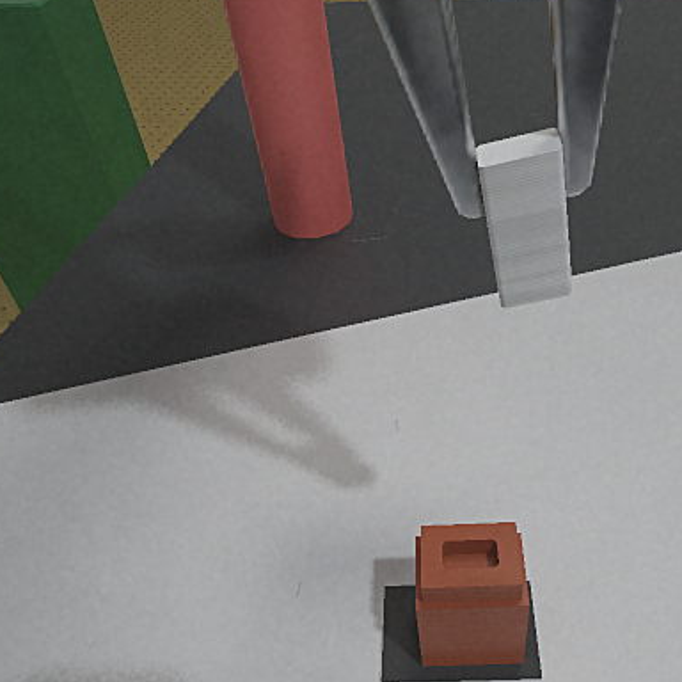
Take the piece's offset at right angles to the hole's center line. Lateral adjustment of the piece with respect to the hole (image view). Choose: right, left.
Left

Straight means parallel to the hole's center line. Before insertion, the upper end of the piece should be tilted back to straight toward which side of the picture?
Right

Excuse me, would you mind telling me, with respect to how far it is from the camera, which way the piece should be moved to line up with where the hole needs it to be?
Nearer the camera

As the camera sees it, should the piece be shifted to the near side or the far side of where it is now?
the near side
